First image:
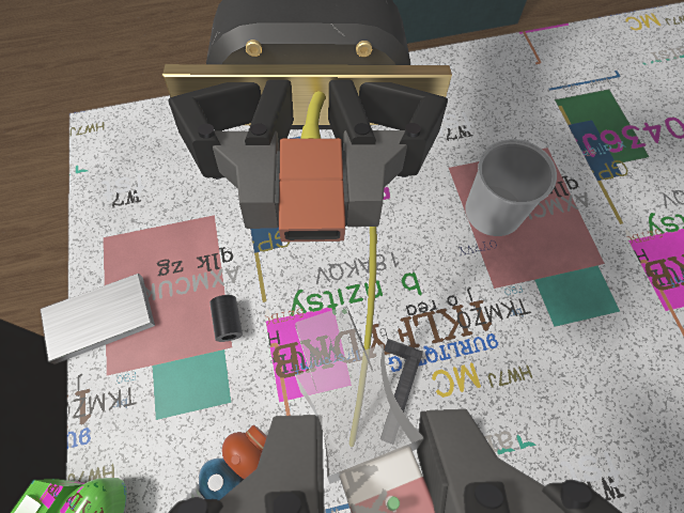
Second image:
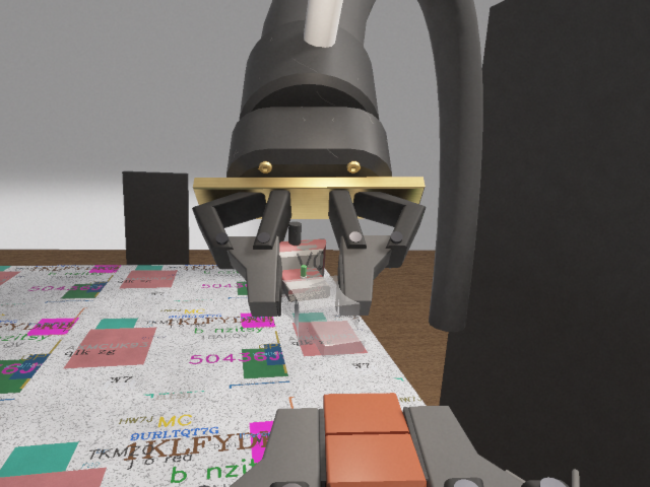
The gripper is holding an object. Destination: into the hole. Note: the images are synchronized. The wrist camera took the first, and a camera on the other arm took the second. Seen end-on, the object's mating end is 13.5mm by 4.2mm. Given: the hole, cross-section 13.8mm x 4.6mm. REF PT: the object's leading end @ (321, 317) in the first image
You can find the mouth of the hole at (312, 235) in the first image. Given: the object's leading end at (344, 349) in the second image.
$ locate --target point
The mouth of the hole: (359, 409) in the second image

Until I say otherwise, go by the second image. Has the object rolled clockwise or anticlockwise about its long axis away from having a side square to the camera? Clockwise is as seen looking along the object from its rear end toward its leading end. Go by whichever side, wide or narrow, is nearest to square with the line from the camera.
Anticlockwise
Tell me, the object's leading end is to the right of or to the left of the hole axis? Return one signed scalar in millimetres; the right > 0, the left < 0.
-1.2
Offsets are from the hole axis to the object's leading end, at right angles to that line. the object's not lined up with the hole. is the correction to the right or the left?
to the right
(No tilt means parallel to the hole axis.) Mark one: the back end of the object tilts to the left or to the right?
left
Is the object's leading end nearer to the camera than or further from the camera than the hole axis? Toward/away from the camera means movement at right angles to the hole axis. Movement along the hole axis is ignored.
Nearer
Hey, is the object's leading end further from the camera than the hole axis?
No
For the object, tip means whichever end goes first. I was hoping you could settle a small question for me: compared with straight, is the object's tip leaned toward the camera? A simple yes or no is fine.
No
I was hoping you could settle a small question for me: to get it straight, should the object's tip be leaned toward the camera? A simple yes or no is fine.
Yes
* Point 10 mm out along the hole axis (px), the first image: (313, 269)
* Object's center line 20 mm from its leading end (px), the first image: (350, 394)
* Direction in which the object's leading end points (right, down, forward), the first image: [-0.34, -0.80, 0.50]
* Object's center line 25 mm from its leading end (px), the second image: (318, 307)
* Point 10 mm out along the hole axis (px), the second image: (355, 387)
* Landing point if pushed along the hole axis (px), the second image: (352, 393)
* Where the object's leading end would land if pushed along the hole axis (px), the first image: (319, 228)
